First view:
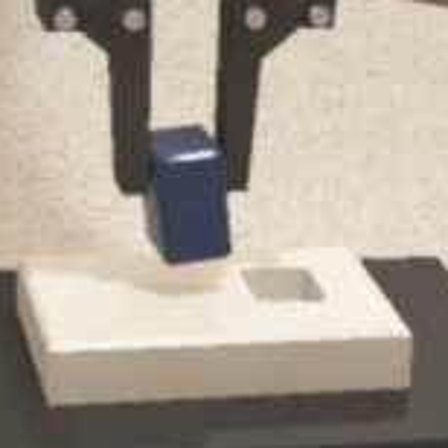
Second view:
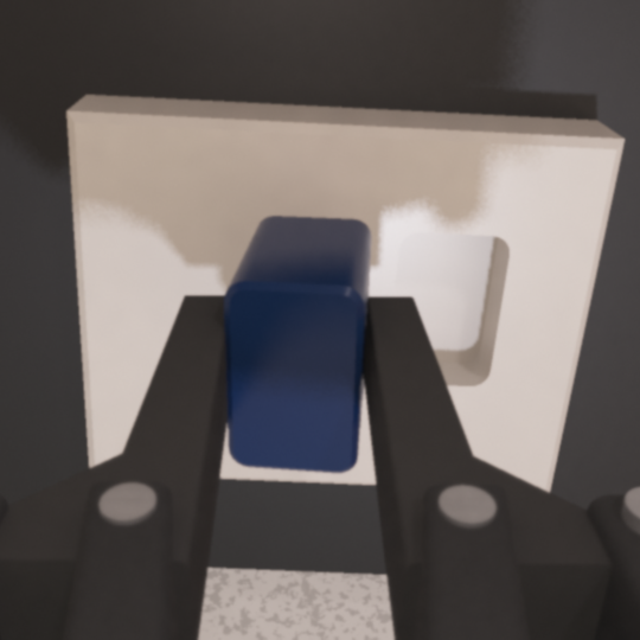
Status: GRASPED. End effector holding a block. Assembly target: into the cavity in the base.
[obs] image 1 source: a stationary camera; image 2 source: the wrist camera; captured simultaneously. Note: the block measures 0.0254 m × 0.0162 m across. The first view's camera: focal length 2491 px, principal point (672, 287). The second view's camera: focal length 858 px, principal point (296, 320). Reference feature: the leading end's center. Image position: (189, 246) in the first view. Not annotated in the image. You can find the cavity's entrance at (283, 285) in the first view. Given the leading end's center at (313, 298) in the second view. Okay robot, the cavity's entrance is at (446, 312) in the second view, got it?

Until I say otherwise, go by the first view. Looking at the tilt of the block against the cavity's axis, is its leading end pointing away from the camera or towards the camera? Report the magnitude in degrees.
Away, 1°
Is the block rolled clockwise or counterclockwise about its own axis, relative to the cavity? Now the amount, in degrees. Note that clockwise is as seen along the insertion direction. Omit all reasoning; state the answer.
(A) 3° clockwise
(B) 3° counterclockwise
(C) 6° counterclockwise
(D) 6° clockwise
B
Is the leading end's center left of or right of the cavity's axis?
Left
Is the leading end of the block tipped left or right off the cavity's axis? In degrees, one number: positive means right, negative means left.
6
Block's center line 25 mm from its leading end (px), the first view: (179, 144)
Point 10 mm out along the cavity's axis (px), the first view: (284, 244)
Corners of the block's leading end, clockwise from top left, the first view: (148, 236), (209, 227), (231, 257), (168, 266)
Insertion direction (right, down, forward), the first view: [-0.08, 0.95, 0.31]
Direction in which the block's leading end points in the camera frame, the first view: [0.02, 0.94, 0.35]
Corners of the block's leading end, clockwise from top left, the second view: (262, 218), (366, 223), (360, 373), (264, 368)
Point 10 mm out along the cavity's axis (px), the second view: (456, 340)
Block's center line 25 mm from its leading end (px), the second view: (293, 380)
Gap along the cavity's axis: 9 mm
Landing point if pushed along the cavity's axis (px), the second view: (312, 276)
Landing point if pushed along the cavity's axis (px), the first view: (188, 281)
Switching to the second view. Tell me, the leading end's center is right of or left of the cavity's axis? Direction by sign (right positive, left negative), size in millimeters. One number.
-19
